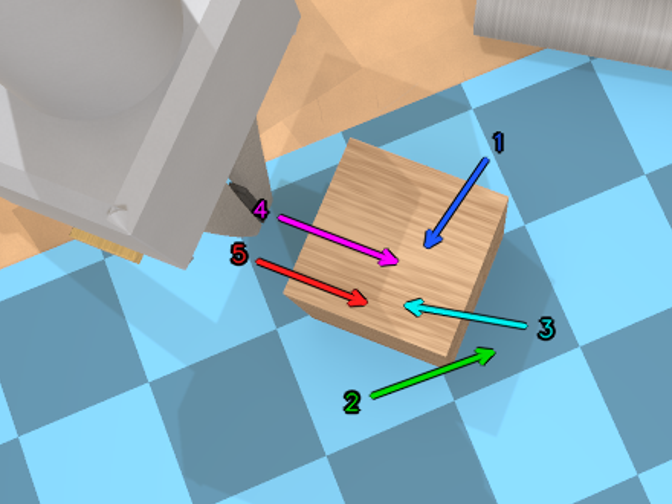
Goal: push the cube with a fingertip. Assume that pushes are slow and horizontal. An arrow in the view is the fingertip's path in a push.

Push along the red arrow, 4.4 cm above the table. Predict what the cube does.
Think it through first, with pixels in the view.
The push goes from [258, 261] to [363, 302].
In the view, it goes mostly right.
The center of mass is at [403, 262]. Projected to the push's height, it's at [401, 255].
The push's line passes below the center of mass.
Pushing right, below the center of mass, turns it counterclockwise.
Answer: It slides, and turns counterclockwise by about 15° (seen from above).
